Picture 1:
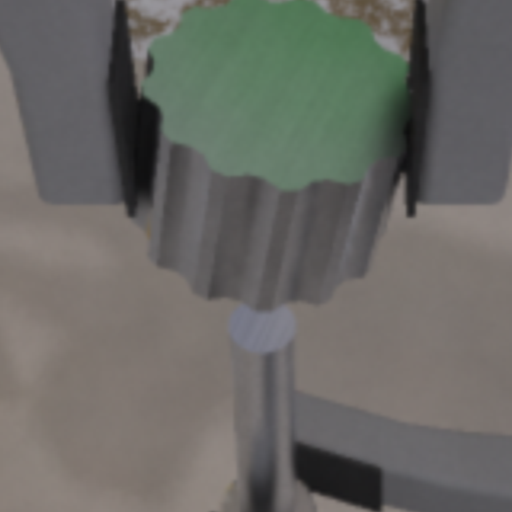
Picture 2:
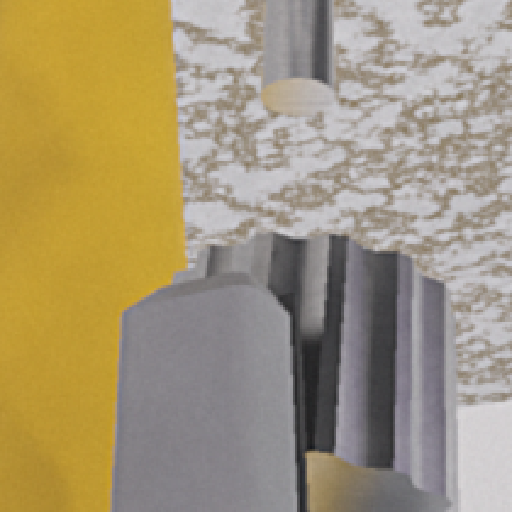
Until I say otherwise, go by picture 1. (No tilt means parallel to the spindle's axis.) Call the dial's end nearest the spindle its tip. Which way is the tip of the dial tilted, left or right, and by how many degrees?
Left, 8 degrees
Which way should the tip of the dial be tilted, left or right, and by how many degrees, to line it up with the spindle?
Right, 8 degrees
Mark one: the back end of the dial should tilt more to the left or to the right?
left
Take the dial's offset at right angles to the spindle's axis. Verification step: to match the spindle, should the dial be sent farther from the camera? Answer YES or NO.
YES
